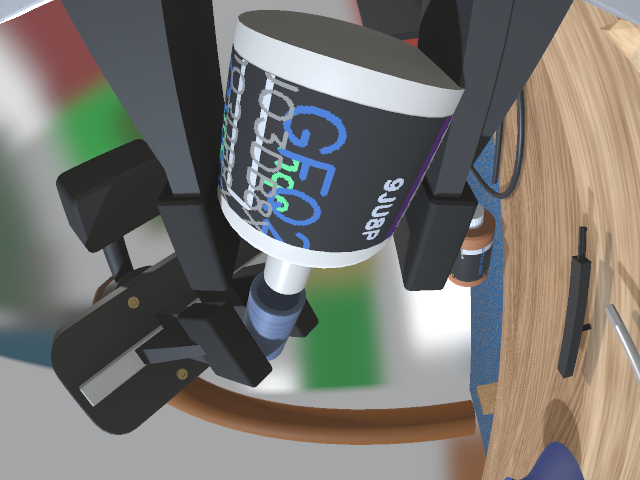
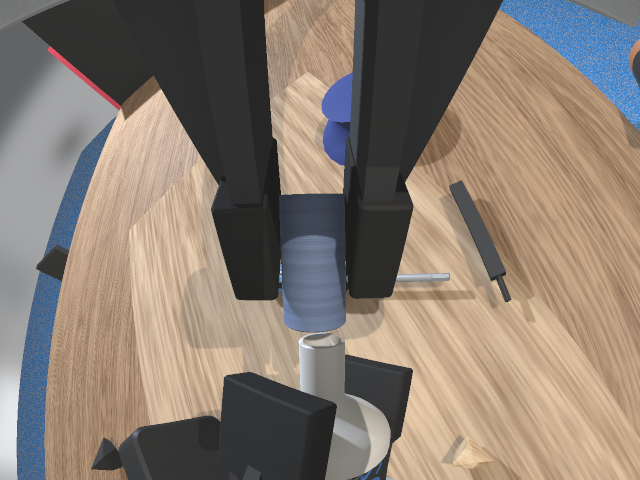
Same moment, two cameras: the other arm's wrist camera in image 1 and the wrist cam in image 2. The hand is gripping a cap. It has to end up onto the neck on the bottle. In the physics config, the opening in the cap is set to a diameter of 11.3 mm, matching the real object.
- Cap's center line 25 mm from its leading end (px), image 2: [312, 211]
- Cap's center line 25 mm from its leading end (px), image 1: [263, 336]
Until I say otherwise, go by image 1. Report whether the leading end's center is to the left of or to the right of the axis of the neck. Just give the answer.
Left
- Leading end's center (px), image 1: [278, 291]
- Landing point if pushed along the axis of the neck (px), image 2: [315, 340]
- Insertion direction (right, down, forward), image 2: [0.02, 1.00, 0.06]
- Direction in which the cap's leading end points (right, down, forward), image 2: [0.02, 0.99, 0.10]
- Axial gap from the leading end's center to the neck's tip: 4.6 mm
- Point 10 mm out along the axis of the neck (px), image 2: [321, 298]
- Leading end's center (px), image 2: [315, 321]
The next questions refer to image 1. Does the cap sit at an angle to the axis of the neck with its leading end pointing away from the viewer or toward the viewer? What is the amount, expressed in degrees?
Toward, 1°
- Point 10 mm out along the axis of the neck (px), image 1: [279, 299]
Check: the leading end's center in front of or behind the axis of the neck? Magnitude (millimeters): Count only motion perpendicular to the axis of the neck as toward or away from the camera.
In front, 1.4 mm
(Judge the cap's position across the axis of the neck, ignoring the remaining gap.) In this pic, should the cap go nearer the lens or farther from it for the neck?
Farther
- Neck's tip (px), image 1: [285, 276]
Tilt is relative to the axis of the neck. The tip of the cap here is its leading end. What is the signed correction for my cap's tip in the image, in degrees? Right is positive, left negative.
-2°
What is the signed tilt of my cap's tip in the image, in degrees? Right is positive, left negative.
2°
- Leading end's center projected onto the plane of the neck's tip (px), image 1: [281, 280]
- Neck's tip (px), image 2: [321, 340]
